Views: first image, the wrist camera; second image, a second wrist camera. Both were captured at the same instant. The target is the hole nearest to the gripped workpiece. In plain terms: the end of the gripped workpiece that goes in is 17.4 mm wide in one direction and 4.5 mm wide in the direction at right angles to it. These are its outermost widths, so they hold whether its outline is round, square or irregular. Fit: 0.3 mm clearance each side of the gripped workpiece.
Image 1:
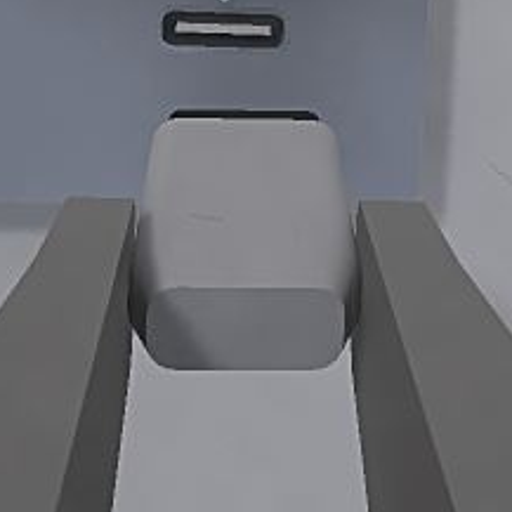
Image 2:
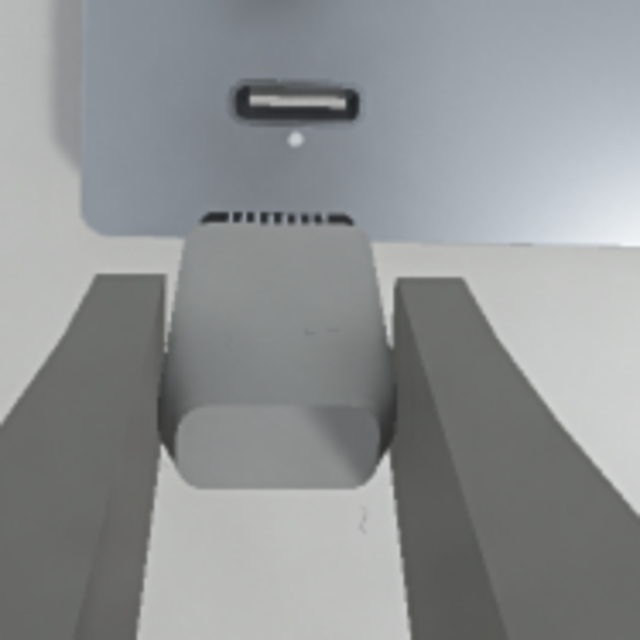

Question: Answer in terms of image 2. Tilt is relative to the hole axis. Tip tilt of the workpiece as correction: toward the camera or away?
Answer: As correction, the tip should be tilted 4° toward the camera.
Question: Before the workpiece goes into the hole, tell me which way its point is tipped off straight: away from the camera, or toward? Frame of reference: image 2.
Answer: Away
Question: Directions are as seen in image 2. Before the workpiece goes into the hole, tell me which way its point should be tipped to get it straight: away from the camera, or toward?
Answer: Toward
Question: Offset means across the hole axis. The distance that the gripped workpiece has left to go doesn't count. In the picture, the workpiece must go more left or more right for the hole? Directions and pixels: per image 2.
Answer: More right
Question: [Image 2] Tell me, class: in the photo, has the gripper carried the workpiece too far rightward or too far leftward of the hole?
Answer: It has carried it too far leftward.
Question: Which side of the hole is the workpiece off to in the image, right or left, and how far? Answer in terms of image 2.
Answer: Left, 3 mm
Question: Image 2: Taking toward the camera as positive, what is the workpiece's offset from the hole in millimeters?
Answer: 2 mm
